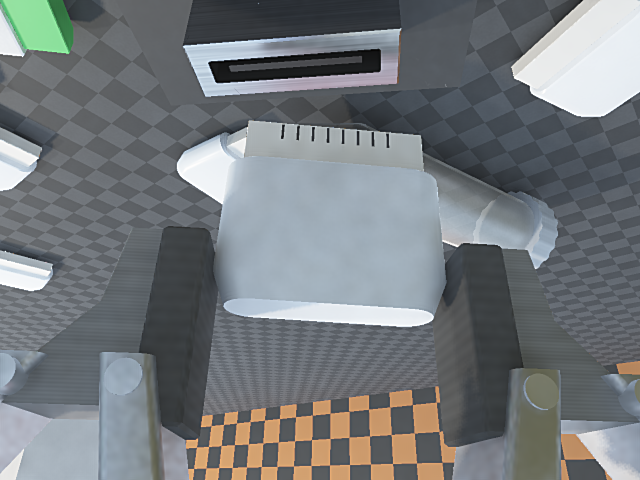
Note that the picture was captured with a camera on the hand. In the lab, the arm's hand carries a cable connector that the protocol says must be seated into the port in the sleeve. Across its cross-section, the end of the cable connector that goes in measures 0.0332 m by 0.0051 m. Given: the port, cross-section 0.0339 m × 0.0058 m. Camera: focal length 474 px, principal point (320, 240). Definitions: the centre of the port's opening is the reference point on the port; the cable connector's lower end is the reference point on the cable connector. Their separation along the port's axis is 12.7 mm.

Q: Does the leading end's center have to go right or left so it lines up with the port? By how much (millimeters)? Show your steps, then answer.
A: Leading end at (334, 135), port at (294, 66)
Gap along the axis ≈ 12.7 mm
Pushed straight in, it lands at (334, 88)
Its miss has a component of 40.4 px right
Scale that way ≈ 4.91 px/mm
Offset = 40.4 / 4.91 = 8.2 mm
Answer: 8.2 mm left

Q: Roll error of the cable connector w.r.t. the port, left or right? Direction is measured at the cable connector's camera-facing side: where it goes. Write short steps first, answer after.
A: Across its leading end, its midline runs from (249, 128) to (417, 142)
Matched to the port, that would run from (251, 139) to (420, 132)
So it's rolled about 11° right
Answer: right

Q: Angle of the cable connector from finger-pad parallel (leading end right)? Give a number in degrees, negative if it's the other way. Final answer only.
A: 1

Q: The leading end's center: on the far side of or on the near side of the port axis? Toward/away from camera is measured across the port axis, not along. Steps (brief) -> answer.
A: Leading end at (334, 135), port at (294, 66)
Gap along the axis ≈ 12.7 mm
Pushed straight in, it lands at (334, 88)
Its miss has a component of 20.0 px to the far side
Scale that way ≈ 3.8 px/mm
Offset = 20.0 / 3.8 = 5.3 mm
Answer: far side

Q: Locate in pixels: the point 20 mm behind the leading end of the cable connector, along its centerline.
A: (331, 224)

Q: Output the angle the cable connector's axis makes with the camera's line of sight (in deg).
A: 50

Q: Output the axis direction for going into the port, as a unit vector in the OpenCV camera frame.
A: [0.02, -0.88, 0.47]

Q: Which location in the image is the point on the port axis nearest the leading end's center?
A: (291, 115)
